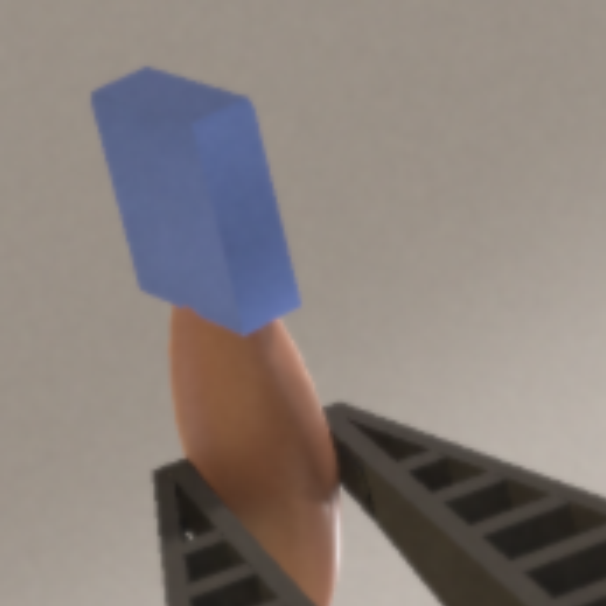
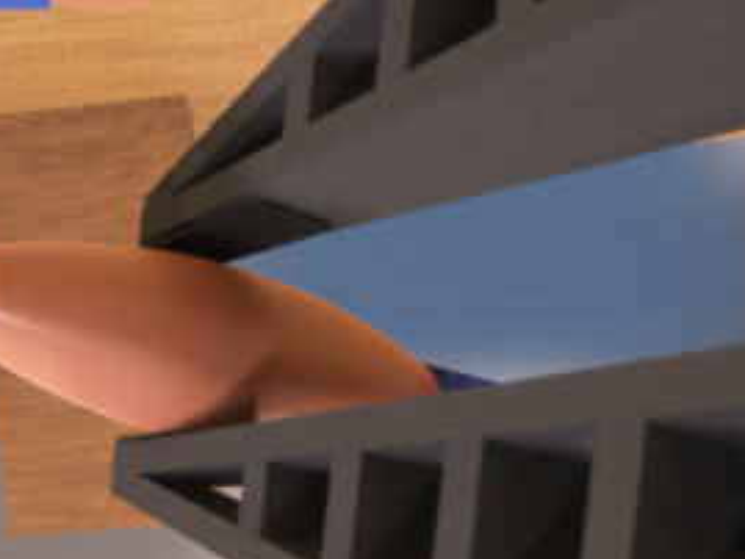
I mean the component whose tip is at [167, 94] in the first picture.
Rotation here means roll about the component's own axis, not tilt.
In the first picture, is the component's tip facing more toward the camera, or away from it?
toward

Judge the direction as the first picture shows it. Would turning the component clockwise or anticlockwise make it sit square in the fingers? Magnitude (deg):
clockwise, 15.9°

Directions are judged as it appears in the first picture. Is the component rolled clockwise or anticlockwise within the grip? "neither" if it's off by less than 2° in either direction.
anticlockwise

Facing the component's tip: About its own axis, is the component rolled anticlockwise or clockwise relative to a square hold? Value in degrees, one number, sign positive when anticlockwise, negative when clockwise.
15.9

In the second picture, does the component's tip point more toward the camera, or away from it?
away

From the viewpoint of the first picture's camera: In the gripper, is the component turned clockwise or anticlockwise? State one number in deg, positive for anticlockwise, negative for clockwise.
15.9
